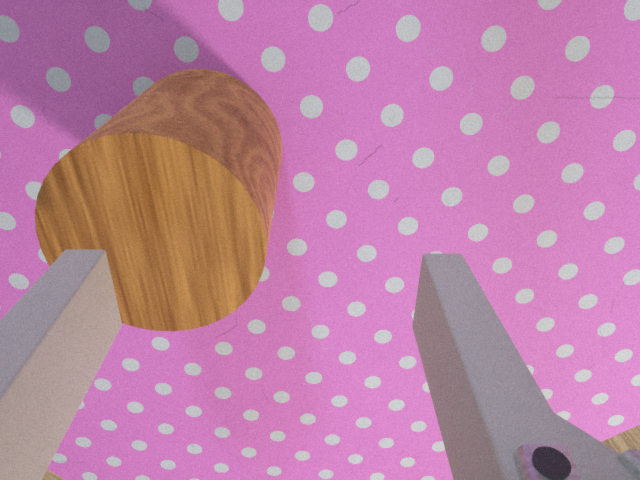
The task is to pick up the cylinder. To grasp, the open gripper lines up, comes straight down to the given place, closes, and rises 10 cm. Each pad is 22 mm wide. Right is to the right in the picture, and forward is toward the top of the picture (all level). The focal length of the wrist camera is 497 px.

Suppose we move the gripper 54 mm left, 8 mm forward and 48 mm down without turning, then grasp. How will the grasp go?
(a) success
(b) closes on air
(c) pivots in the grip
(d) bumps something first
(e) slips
d

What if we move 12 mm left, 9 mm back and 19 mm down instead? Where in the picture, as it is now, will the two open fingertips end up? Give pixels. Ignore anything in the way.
(102, 276) and (359, 279)

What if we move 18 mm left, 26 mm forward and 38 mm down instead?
(75, 130) and (334, 134)

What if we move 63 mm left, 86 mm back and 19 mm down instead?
(1, 461) and (205, 462)

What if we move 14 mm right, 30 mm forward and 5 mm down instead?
(159, 161) and (491, 166)
